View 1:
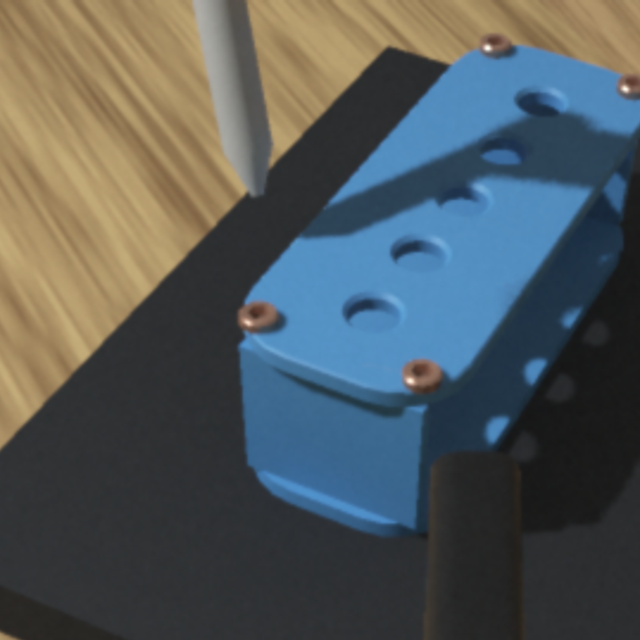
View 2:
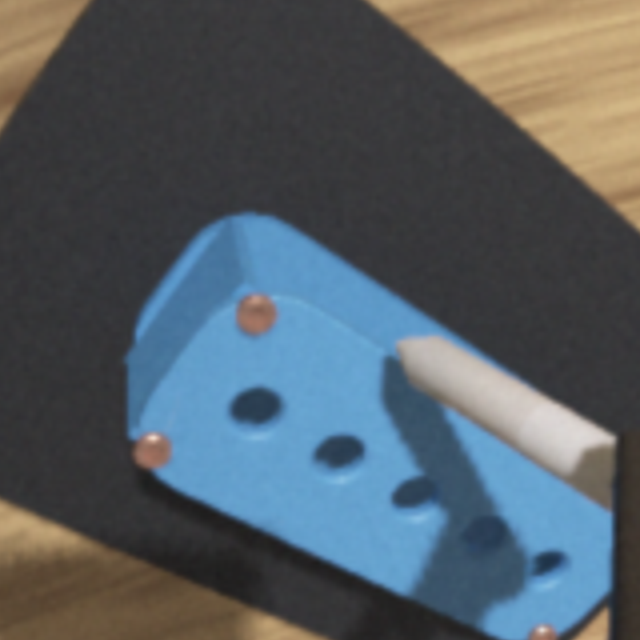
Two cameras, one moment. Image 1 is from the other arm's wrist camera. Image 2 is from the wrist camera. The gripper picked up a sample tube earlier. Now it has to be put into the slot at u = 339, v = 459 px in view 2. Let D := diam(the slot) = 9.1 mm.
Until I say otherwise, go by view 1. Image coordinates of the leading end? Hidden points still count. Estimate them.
x=257, y=194
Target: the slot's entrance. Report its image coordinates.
x=421, y=252
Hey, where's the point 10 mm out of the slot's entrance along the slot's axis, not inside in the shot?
x=423, y=202
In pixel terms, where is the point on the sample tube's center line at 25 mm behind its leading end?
x=225, y=33
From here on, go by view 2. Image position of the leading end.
x=401, y=345
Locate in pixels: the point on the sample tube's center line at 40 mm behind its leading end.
x=573, y=451
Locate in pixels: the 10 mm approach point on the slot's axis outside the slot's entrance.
x=350, y=493
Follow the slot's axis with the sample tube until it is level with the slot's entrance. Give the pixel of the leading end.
x=389, y=318
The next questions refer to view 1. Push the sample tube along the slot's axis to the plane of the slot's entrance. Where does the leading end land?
x=259, y=239
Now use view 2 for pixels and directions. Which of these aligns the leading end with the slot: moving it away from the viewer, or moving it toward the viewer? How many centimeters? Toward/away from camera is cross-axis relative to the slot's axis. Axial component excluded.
away, 2.3 cm
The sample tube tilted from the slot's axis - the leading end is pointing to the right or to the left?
left
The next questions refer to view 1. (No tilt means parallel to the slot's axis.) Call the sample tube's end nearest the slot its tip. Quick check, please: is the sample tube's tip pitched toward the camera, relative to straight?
Yes
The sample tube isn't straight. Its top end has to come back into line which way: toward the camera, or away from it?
toward
